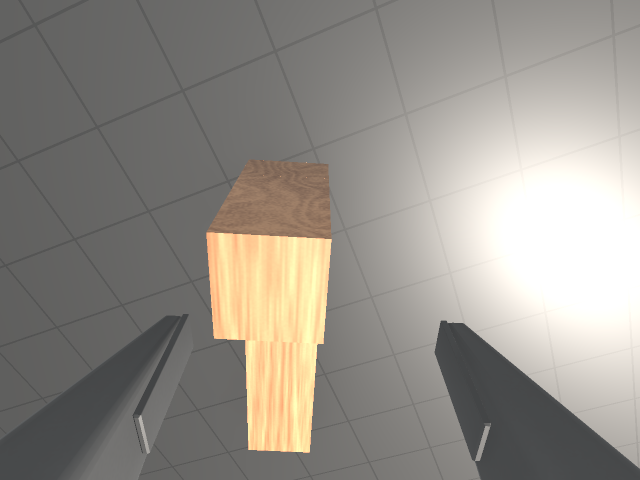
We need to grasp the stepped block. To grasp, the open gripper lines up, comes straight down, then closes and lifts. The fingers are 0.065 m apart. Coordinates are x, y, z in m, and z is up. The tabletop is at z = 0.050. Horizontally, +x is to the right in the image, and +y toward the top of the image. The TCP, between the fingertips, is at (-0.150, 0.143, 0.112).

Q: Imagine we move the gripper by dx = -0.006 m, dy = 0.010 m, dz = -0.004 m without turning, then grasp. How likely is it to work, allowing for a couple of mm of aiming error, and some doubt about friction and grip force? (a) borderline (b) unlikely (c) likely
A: c

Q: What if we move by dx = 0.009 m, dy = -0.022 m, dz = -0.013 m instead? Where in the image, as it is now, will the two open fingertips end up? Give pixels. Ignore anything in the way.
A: (241, 358) and (446, 363)

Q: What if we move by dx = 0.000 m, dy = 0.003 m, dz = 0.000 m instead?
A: (190, 320) and (438, 326)
